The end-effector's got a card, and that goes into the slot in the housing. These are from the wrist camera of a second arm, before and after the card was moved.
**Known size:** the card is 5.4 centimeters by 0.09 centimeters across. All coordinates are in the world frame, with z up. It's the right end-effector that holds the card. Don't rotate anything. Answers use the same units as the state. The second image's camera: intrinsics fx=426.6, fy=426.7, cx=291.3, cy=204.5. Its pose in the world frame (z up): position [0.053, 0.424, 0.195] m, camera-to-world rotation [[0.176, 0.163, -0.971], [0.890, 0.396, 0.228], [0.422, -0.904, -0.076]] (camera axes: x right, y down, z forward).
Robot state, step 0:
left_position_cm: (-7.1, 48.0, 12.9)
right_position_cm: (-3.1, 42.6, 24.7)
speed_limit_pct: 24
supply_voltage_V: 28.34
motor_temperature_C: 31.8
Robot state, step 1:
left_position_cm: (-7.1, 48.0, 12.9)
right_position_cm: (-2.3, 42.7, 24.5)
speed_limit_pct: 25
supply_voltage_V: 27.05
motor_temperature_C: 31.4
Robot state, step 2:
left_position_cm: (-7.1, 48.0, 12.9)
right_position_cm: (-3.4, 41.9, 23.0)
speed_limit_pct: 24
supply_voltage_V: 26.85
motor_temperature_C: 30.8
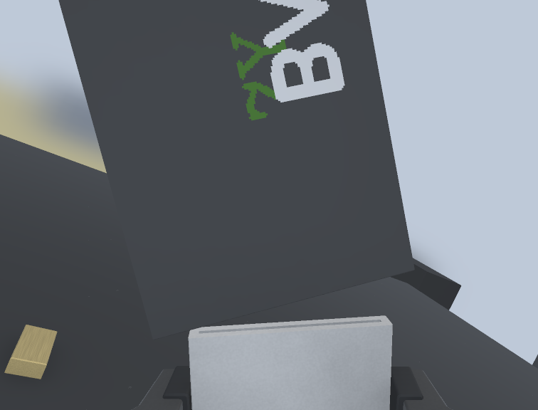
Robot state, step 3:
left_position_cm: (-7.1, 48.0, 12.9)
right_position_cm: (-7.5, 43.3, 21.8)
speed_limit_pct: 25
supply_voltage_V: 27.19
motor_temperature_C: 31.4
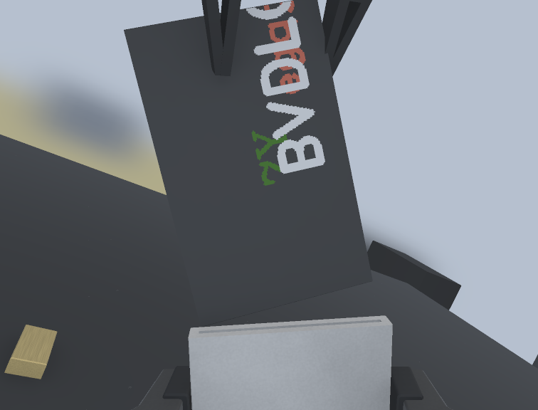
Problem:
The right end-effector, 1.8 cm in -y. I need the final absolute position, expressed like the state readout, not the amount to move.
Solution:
(-7.5, 41.5, 21.8)
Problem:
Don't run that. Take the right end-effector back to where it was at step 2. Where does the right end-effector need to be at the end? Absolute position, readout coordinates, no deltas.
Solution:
(-3.4, 41.9, 23.0)
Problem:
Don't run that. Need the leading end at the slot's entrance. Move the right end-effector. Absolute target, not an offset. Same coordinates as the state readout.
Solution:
(-7.1, 43.6, 21.3)
